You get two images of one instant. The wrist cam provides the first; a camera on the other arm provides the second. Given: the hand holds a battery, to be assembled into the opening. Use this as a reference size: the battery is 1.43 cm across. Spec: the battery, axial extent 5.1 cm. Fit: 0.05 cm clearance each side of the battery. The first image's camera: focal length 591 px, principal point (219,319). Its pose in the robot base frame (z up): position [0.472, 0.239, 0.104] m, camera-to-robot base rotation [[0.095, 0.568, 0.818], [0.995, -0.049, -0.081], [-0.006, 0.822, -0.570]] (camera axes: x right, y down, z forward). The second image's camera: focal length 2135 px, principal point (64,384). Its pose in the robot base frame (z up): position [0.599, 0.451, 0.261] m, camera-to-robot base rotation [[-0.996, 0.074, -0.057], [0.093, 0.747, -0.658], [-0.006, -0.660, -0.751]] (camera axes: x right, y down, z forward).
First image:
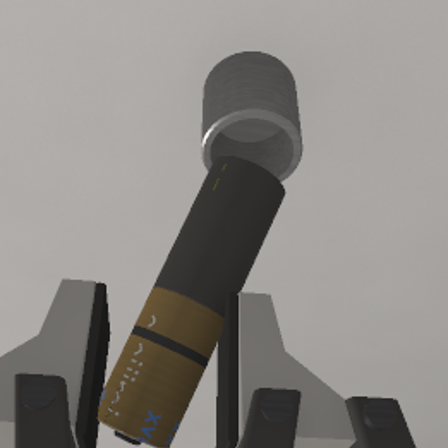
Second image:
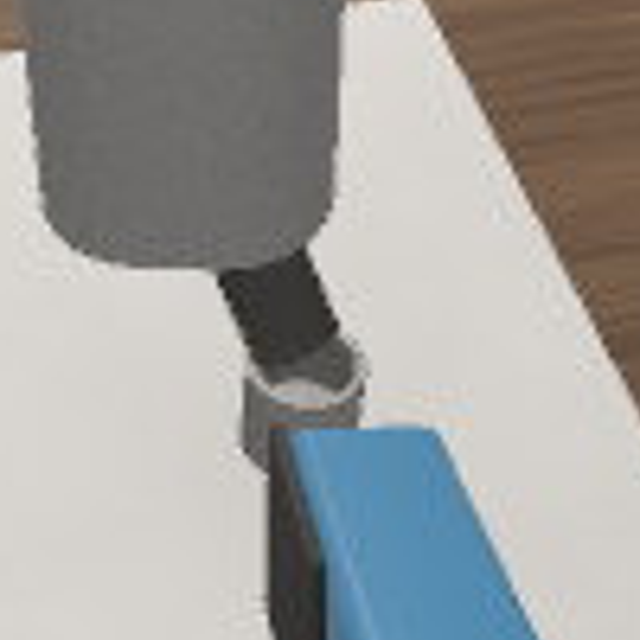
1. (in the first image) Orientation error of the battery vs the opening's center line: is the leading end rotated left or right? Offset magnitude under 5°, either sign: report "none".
right

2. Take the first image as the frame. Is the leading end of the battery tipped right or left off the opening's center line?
right

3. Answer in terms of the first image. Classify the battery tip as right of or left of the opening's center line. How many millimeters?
0.5 mm left

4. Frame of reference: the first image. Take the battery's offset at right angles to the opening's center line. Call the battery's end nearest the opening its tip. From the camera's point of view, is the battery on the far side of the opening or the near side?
The far side

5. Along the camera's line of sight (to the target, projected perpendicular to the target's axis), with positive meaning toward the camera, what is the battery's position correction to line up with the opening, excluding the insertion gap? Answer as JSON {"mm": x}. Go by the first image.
{"mm": 1.9}

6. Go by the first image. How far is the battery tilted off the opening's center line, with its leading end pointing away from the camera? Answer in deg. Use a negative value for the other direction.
-24

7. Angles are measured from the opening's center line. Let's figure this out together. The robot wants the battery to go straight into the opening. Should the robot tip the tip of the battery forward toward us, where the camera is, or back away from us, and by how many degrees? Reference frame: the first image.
Back away from us, 24 degrees.

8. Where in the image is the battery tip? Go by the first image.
(250,177)

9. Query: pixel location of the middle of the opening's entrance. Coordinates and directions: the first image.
(251,154)

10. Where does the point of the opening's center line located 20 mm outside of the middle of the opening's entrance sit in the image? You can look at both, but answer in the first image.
(254,235)

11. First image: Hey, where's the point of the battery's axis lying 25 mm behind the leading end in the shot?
(191,300)

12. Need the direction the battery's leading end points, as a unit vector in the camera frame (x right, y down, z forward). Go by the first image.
[0.41, -0.90, 0.14]

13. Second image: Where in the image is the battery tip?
(295,344)

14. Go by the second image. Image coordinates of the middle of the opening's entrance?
(306,363)

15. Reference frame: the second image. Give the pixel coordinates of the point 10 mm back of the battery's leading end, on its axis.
(271,287)

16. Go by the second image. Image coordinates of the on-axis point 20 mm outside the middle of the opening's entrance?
(317,271)

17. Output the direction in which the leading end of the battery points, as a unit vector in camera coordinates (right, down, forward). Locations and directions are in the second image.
[0.40, 0.85, 0.34]

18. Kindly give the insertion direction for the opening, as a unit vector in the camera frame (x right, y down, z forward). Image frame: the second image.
[0.01, 0.66, 0.75]

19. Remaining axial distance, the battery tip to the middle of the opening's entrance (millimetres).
3.9 mm

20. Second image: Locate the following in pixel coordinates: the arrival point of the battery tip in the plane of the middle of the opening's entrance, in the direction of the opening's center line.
(293,361)

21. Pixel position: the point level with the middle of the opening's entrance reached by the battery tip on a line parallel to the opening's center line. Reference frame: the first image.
(249,162)
